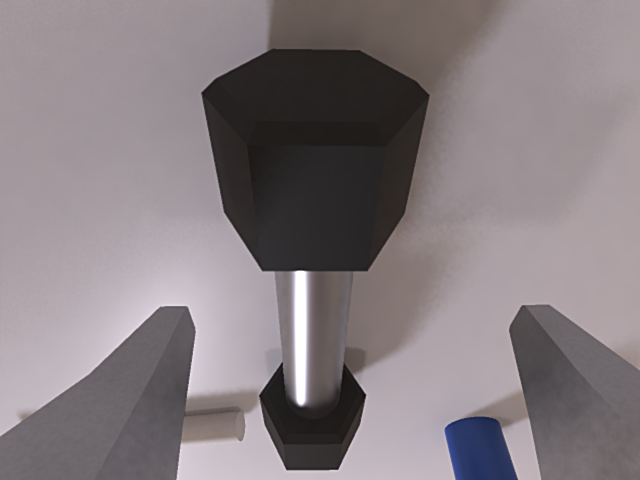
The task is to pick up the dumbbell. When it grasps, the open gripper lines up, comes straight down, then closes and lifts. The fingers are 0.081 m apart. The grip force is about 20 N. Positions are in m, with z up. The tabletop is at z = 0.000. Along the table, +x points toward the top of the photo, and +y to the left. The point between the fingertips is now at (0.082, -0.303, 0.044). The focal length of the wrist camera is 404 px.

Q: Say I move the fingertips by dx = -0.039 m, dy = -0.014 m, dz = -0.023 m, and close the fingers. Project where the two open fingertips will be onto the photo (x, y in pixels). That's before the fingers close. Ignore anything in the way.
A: (270, 328) and (495, 327)

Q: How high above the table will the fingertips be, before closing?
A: 0.021 m

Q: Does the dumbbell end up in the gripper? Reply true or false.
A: true

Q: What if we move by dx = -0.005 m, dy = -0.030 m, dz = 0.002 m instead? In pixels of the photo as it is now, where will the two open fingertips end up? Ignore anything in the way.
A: (313, 334) and (628, 332)

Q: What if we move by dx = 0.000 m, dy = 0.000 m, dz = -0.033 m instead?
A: (215, 227) and (476, 227)

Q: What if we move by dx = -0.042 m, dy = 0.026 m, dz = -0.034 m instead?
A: (166, 307) and (379, 306)
